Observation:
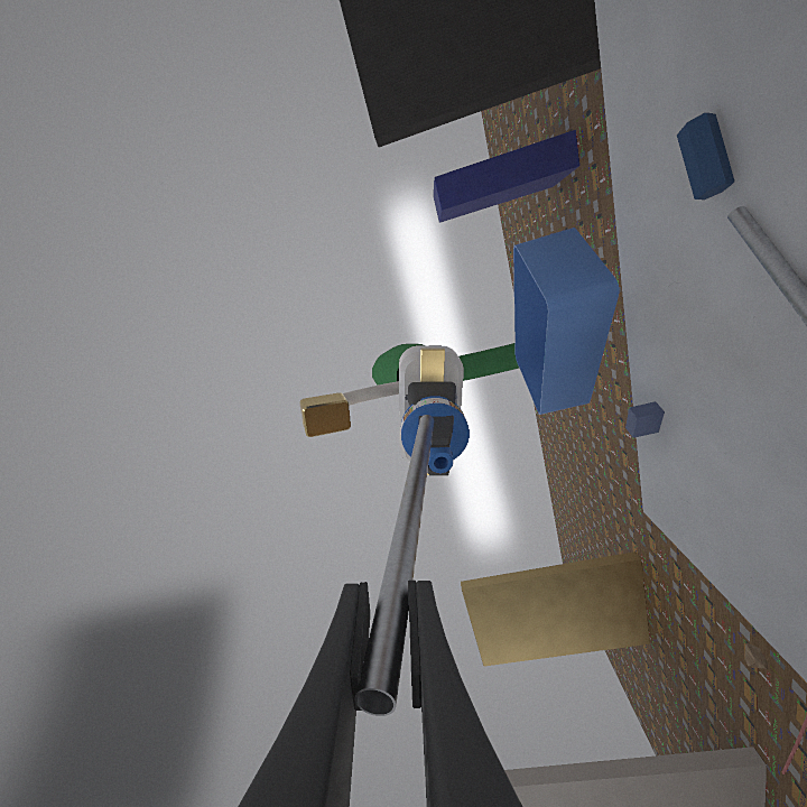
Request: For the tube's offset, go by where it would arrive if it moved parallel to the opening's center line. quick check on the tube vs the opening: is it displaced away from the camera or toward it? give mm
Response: toward the camera, 34.6 mm
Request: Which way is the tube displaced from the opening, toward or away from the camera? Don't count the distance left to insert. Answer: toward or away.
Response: toward
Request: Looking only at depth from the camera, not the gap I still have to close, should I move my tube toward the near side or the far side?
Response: Toward the far side.
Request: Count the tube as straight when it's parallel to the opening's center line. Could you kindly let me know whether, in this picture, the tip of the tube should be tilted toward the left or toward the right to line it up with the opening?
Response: The tip should be tilted toward the left.
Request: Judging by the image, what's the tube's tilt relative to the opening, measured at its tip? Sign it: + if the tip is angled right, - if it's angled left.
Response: 7.7°
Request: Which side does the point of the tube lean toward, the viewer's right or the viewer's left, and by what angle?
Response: The viewer's right, 7.7°
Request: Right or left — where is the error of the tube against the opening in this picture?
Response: Left
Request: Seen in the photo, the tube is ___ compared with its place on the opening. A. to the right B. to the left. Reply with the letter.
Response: B
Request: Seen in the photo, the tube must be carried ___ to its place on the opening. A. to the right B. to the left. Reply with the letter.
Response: A
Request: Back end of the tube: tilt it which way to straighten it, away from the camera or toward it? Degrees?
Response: Away from the camera, 4.7°
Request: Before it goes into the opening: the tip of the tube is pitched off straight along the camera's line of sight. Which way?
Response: Away from the lens
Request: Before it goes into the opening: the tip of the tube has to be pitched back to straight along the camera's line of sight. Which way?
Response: Toward the lens
